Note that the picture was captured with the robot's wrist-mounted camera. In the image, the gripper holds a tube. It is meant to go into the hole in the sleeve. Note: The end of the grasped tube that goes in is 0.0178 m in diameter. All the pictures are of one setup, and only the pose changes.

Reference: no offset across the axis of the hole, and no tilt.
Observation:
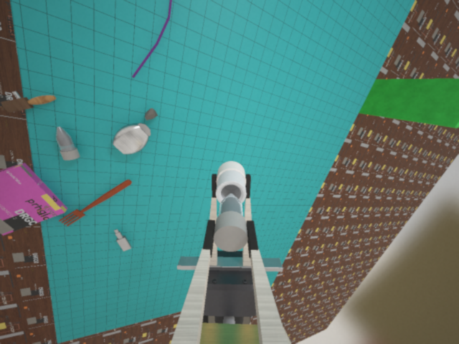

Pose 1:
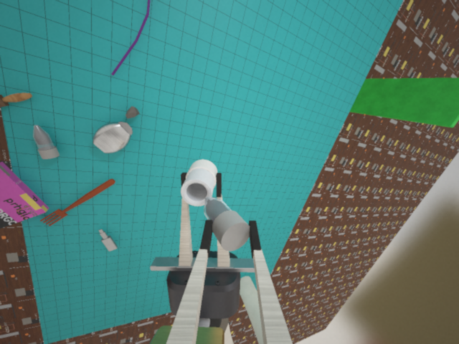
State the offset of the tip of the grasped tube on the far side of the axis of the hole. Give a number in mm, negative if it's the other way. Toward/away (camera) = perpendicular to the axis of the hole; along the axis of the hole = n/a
0.9
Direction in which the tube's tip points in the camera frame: [-0.47, -0.35, 0.81]
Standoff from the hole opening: 2.5 mm
